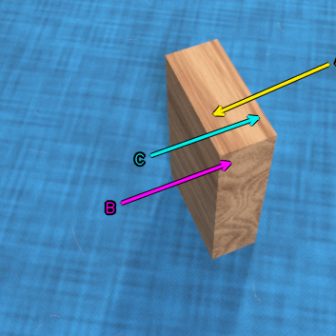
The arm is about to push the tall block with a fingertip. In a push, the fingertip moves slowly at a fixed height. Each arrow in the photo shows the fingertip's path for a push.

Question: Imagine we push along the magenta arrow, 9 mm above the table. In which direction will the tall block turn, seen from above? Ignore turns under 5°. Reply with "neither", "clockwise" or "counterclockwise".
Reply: clockwise
